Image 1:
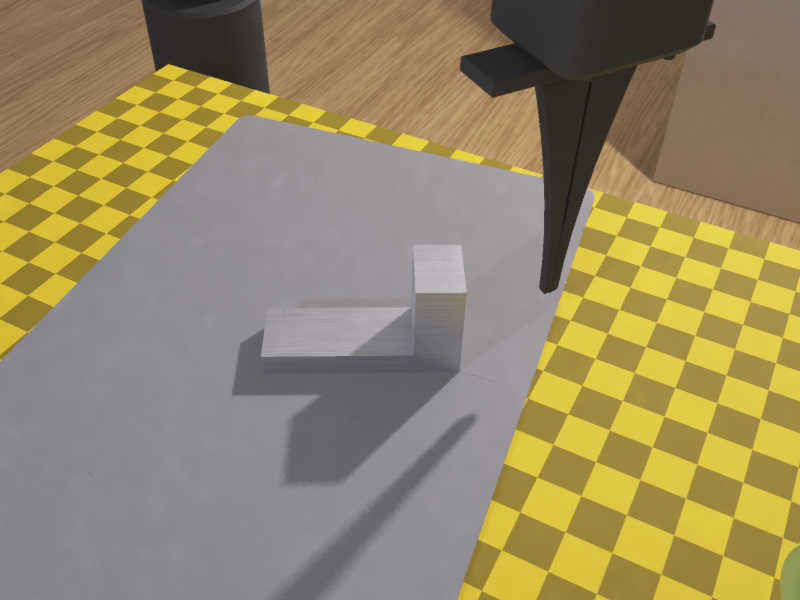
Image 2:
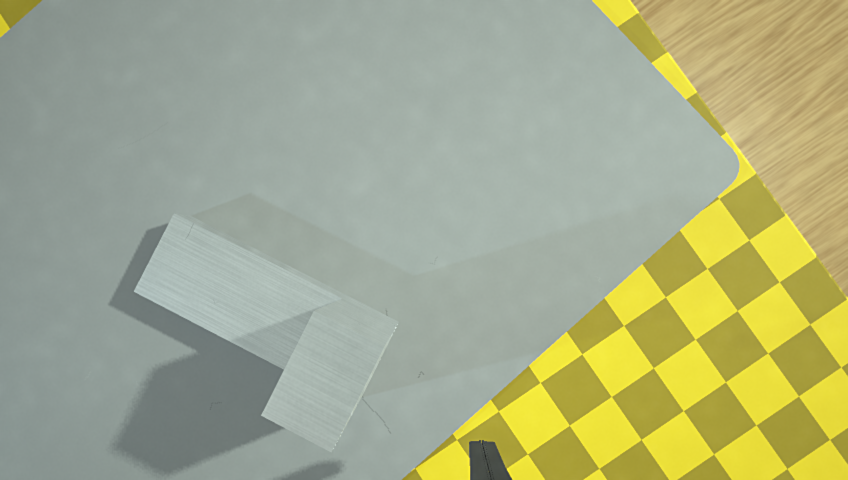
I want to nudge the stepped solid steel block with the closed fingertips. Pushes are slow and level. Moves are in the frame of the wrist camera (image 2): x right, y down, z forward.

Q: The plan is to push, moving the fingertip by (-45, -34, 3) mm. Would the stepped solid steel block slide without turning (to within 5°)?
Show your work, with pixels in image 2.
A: The push goes from (481, 446) to (332, 330).
In image 2, it goes mostly left.
The center of mass is at (297, 330). Projected to the push's height, it's at (277, 340).
The push's line passes above the center of mass.
Pushing left, above the center of mass, turns it counterclockwise.
Answer: No

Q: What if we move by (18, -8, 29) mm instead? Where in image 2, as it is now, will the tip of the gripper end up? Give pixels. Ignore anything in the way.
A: (521, 389)
